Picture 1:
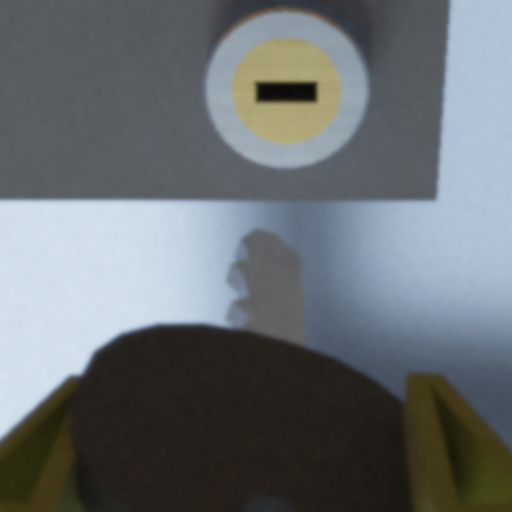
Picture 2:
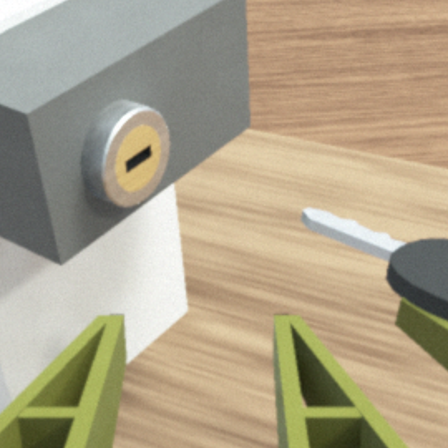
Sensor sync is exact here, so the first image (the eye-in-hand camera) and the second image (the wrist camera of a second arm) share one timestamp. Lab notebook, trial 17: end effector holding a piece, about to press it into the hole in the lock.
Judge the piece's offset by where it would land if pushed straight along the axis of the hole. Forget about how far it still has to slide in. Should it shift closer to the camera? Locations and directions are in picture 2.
Yes
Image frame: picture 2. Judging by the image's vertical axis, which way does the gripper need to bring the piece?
Down
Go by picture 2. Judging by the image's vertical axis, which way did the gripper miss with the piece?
Up
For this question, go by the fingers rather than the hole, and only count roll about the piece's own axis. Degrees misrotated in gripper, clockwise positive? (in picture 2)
+18.5°
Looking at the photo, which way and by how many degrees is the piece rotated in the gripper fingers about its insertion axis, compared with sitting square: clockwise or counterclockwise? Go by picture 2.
clockwise, 18.5°
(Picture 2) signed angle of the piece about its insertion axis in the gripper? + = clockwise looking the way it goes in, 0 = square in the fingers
+18.5°
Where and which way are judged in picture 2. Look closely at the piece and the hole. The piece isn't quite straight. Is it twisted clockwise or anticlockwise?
clockwise
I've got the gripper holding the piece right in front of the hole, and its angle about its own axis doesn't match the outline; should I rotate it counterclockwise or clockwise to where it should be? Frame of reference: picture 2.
Rotate it 18.5° counterclockwise.
